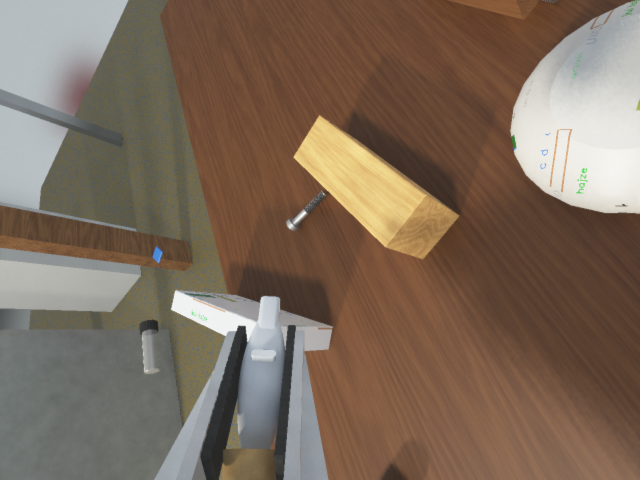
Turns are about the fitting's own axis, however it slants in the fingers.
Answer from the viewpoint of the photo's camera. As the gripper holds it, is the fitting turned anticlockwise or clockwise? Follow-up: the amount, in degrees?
6° clockwise
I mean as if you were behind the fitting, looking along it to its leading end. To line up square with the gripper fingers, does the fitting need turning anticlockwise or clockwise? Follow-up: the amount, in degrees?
6° anticlockwise
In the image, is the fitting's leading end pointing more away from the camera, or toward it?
away
